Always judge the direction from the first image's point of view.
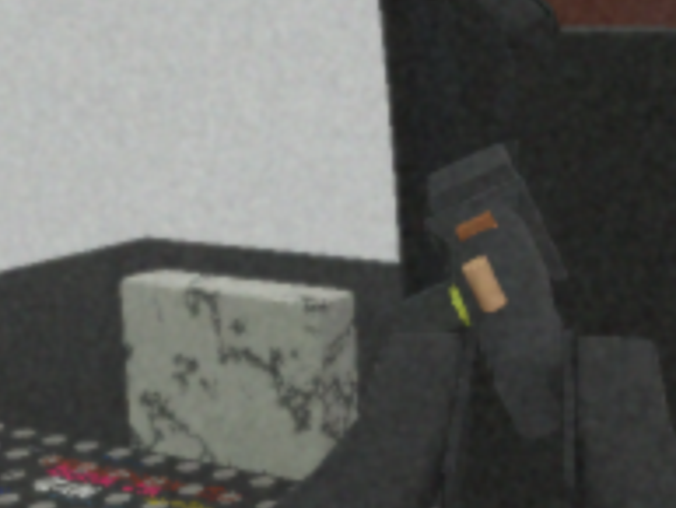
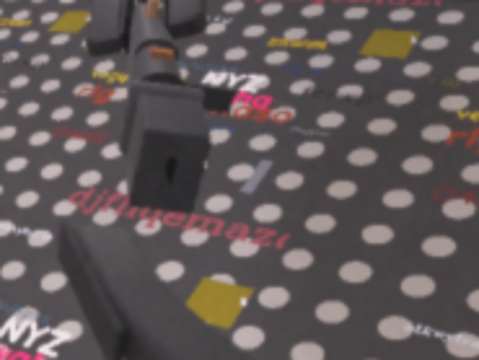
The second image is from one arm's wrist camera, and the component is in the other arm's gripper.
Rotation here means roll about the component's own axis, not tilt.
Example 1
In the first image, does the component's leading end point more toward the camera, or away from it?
Away

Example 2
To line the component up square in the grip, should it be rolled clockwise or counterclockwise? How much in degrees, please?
26° clockwise
